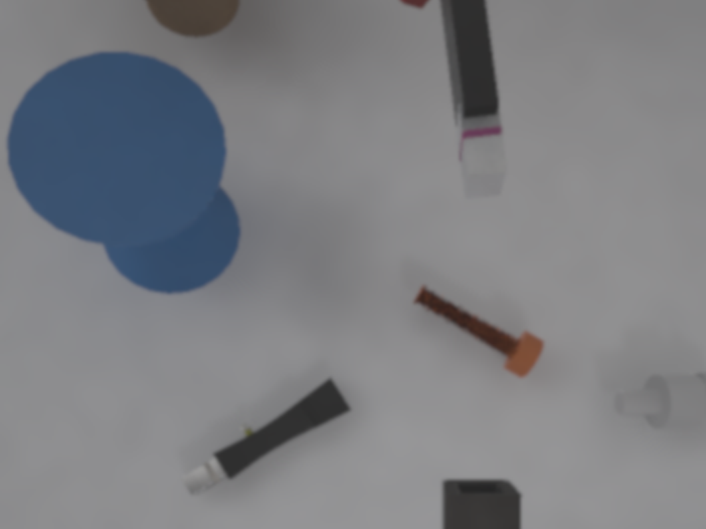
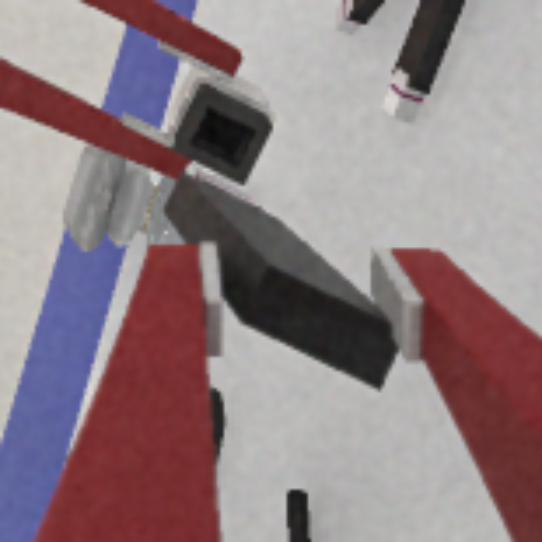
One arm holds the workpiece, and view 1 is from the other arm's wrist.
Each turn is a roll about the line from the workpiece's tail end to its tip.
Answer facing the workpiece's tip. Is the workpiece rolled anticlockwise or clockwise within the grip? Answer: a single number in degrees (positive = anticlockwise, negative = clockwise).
27

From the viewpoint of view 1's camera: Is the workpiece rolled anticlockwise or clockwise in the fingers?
Anticlockwise

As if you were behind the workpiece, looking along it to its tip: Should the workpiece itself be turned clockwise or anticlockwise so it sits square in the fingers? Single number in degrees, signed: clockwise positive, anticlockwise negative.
-27
